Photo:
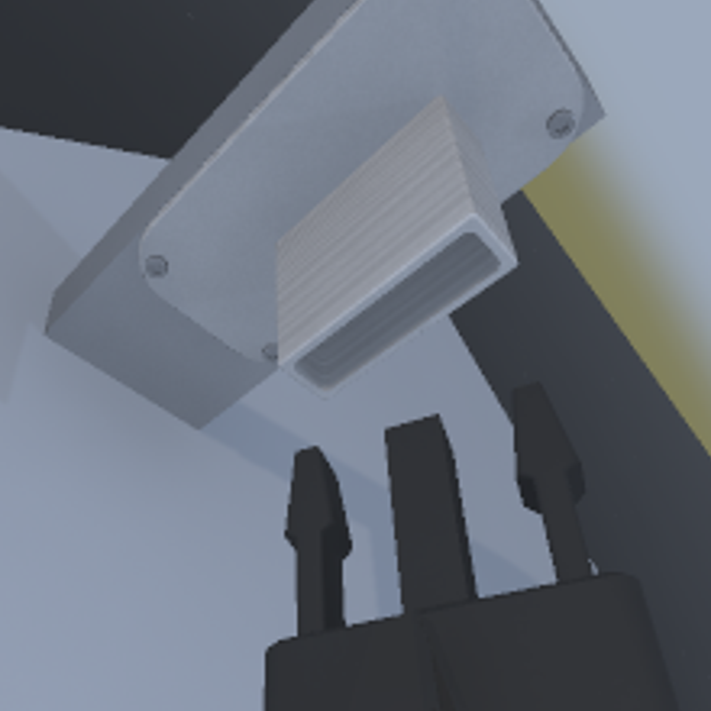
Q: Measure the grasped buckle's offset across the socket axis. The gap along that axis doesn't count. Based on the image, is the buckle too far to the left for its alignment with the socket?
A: No

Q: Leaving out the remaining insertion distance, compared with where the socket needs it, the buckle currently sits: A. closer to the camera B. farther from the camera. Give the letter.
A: A

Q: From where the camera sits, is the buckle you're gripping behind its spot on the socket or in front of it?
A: In front

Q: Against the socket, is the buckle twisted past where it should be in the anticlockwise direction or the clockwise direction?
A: clockwise

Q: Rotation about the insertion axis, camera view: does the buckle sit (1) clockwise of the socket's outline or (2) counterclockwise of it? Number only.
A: 1
